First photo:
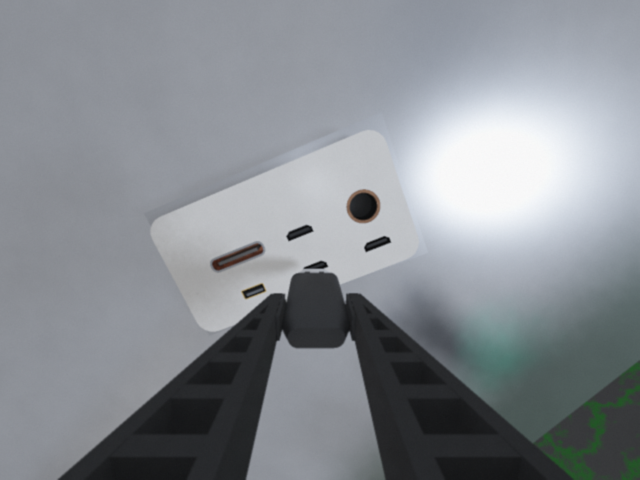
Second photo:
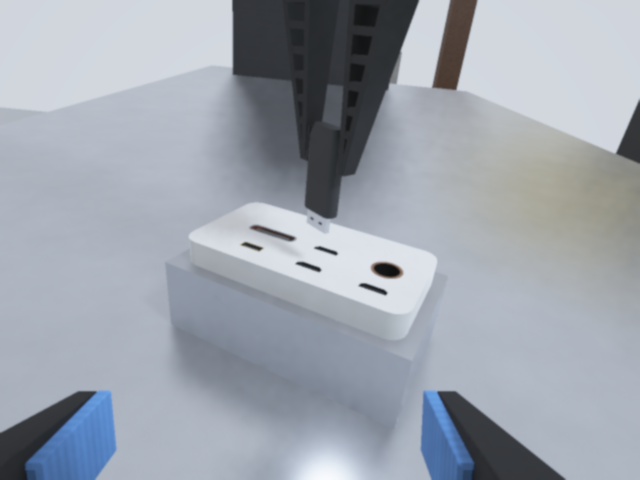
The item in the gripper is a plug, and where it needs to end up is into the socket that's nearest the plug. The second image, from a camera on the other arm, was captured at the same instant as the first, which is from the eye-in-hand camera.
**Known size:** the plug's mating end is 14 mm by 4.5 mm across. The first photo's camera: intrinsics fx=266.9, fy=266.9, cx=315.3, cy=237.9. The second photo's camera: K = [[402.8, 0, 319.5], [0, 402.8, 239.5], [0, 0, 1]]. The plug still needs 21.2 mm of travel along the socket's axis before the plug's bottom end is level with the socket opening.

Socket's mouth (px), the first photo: [314, 267]
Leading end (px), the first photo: [314, 273]
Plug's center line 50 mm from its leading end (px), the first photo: [316, 337]
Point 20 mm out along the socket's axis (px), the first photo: [314, 281]
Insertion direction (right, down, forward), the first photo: [0.00, -0.20, 0.98]
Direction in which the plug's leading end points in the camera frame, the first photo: [-0.02, -0.22, 0.98]
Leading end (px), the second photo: [318, 227]
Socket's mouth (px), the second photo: [309, 266]
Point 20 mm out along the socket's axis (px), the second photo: [312, 231]
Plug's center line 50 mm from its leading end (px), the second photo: [328, 126]
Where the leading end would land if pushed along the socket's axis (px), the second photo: [315, 264]
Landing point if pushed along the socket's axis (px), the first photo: [314, 260]

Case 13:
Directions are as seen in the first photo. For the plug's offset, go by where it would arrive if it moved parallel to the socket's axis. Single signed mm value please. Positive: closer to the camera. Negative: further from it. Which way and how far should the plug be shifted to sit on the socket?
-4.1

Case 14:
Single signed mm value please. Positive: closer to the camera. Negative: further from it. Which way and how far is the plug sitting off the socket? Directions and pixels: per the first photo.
4.1

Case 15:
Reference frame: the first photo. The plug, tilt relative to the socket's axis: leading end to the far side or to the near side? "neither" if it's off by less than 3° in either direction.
neither

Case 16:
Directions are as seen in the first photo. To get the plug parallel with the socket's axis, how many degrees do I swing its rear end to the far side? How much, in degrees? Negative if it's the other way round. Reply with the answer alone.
-1

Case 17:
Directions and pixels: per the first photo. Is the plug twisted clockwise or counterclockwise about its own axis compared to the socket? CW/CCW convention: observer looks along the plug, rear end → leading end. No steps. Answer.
Clockwise

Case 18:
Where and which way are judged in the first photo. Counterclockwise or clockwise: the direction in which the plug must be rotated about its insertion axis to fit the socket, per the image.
counterclockwise
